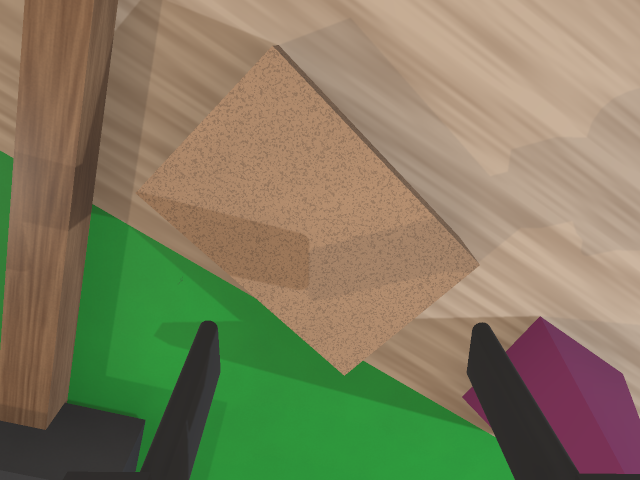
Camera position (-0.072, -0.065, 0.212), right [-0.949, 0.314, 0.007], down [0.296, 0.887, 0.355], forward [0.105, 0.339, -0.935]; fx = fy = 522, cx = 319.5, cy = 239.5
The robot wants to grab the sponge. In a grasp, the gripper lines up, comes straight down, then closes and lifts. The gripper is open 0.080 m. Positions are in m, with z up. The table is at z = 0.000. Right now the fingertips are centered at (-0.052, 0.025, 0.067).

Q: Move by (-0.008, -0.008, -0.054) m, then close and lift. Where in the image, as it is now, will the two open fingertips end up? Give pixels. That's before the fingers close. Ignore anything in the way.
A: (254, 254) and (448, 255)

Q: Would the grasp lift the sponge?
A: No.

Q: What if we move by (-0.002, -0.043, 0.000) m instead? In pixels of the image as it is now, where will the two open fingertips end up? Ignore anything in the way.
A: (171, 227) and (445, 229)
